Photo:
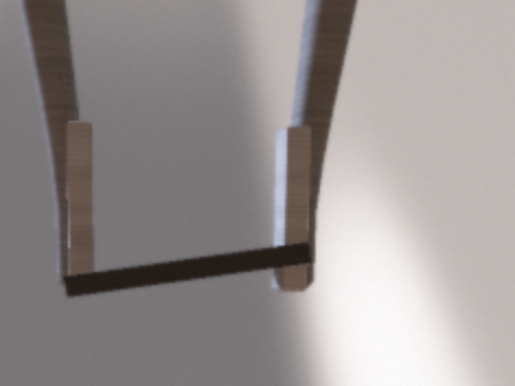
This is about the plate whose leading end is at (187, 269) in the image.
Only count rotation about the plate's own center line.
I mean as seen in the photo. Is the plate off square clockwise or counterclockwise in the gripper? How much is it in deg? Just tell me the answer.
counterclockwise, 8 degrees

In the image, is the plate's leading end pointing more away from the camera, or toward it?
toward
